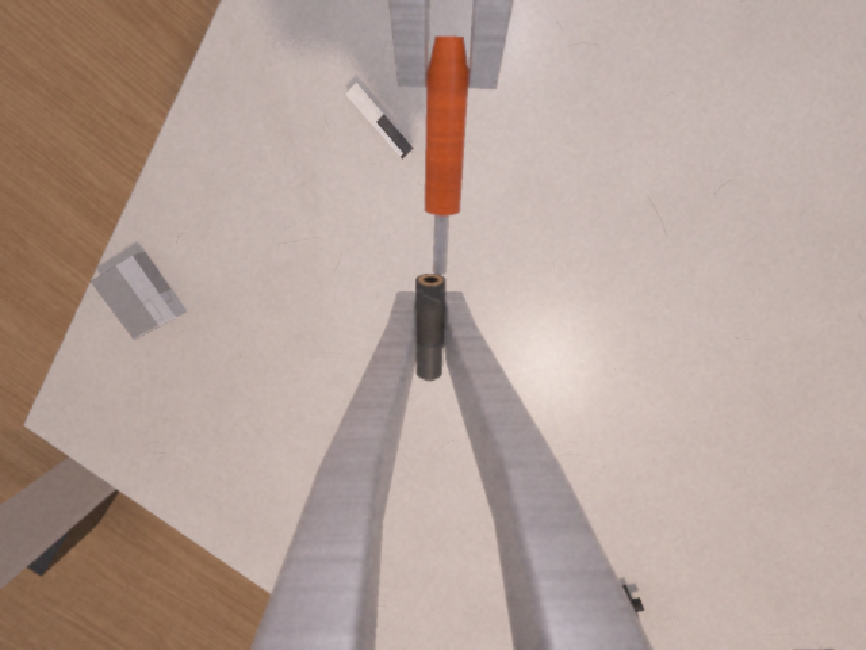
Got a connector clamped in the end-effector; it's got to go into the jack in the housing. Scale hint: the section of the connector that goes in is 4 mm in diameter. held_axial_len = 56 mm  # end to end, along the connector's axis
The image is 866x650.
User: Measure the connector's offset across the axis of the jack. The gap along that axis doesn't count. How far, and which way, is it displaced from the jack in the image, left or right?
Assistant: 2.4 mm right
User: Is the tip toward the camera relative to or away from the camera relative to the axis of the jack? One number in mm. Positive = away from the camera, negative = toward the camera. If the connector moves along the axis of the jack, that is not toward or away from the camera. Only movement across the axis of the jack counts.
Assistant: 2.6
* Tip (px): [439, 273]
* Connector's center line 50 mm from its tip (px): [448, 66]
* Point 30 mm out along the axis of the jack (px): [432, 167]
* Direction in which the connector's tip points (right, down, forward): [-0.02, 0.85, 0.53]
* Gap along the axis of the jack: 0.9 mm
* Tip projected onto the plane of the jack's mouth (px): [439, 275]
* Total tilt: 0.8°
